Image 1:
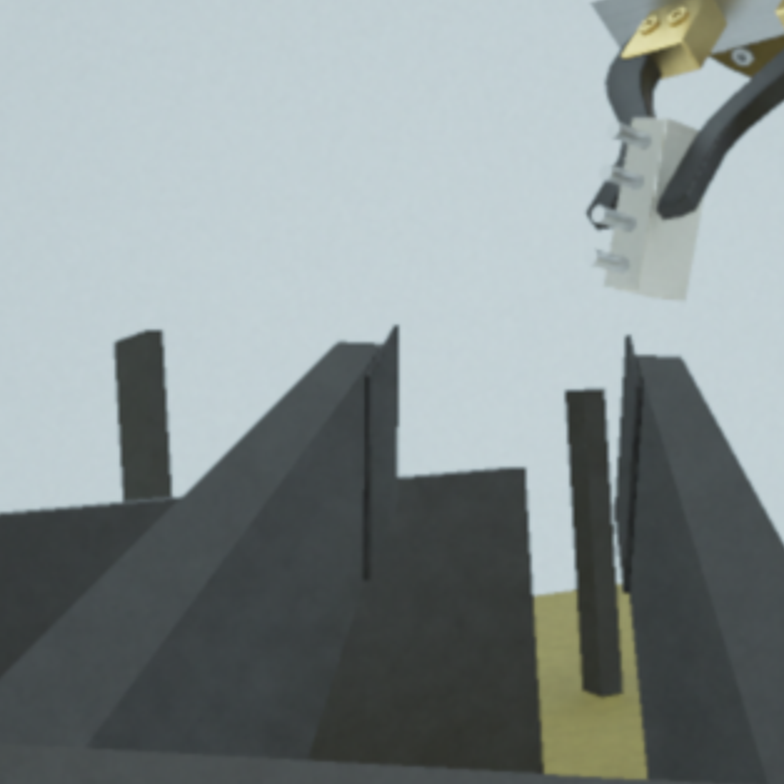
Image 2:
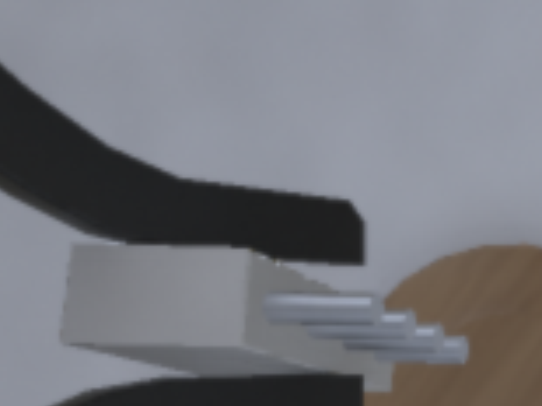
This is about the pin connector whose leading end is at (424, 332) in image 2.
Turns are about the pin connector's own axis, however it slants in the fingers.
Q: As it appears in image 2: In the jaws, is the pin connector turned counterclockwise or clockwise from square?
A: clockwise
